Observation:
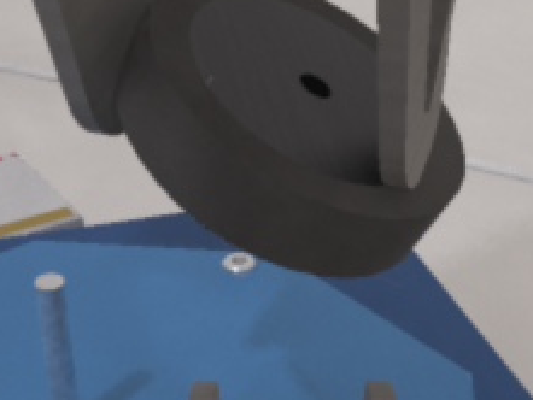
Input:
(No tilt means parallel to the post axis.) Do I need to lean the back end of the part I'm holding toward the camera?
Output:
No.

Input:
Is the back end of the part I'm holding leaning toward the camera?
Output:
Yes.

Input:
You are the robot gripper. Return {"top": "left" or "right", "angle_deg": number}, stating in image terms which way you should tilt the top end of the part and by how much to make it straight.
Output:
{"top": "left", "angle_deg": 24}

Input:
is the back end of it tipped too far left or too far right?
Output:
right

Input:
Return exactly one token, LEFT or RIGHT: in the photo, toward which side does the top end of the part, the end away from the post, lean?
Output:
RIGHT

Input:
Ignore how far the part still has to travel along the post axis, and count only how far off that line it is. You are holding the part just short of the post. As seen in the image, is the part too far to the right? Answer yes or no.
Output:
Yes

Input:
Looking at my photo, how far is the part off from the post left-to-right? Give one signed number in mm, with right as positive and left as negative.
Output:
+26.1 mm

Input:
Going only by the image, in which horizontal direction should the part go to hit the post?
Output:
Leftward
